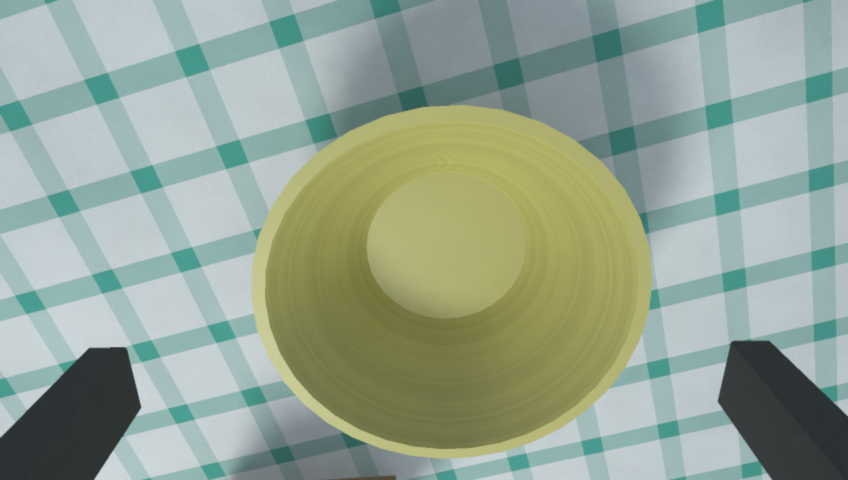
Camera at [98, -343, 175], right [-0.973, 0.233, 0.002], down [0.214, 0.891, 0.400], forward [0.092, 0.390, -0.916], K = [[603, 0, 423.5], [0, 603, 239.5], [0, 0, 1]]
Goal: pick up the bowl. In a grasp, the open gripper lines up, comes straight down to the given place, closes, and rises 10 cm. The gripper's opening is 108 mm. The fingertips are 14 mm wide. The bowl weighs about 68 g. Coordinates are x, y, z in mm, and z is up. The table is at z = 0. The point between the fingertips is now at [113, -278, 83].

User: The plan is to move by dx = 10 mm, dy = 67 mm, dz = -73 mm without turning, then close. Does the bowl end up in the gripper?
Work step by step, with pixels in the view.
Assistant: Open fingertips: [282, 411] and [601, 407]
Their height above the table: 11 mm
Way in: clear.
The fingers overlap it by 28 mm from their tips.
They meet a corner or a slope.
That's too steep for friction to hold.
Answer: No.

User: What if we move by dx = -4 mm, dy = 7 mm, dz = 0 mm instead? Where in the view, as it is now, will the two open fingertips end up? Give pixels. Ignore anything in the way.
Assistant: [171, 402] and [749, 396]

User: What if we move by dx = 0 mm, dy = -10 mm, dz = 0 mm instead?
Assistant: [110, 332] and [721, 325]

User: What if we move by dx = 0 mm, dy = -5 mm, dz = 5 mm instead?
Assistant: [109, 372] and [735, 365]

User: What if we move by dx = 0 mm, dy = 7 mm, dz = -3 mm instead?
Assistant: [157, 399] and [718, 393]

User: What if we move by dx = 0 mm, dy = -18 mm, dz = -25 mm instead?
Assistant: [149, 235] and [665, 229]

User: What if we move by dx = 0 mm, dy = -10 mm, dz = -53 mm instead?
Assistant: [207, 220] and [628, 215]
